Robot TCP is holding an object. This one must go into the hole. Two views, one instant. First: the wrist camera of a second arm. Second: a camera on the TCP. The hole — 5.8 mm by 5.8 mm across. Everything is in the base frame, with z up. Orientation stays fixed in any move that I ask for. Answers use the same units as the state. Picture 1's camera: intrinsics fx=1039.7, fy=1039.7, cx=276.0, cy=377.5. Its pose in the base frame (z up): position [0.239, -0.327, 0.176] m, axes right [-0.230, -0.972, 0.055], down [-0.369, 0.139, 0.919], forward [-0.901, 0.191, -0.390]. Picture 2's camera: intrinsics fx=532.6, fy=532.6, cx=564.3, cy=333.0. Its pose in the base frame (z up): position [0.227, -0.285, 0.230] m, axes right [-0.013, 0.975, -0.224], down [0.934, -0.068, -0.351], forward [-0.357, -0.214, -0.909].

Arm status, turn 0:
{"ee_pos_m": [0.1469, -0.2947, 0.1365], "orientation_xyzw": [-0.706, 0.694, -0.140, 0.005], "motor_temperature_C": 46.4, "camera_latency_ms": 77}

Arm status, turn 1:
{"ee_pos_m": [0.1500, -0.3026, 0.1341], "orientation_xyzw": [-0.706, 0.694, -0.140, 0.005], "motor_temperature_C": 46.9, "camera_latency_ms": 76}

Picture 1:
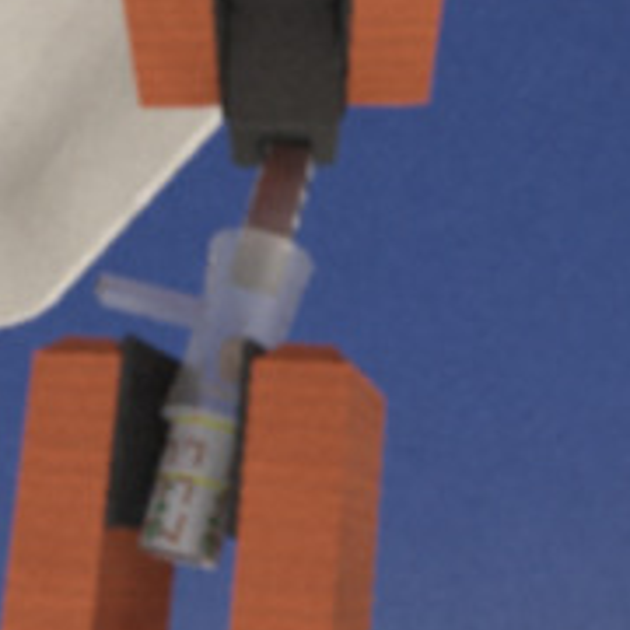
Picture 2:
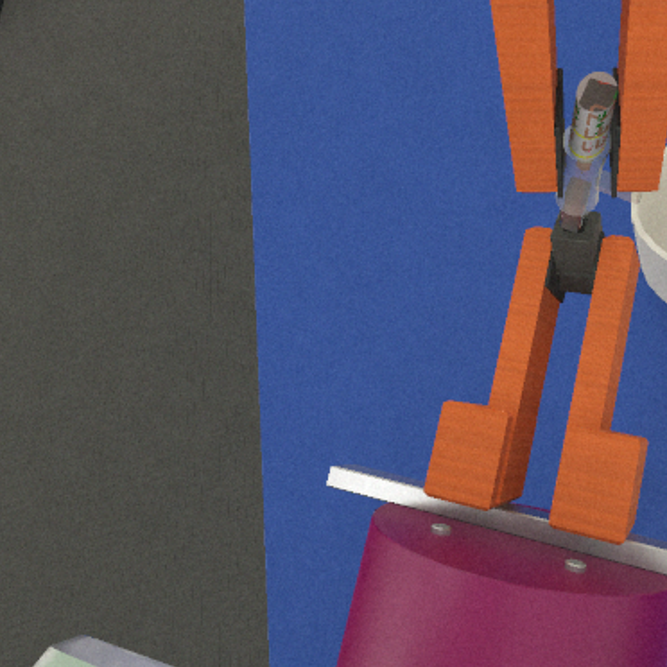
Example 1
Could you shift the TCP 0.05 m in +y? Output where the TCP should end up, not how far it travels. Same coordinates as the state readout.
[0.1500, -0.2526, 0.1341]
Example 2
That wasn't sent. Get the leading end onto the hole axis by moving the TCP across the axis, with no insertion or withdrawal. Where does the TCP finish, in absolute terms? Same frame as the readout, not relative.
[0.1494, -0.3018, 0.1339]
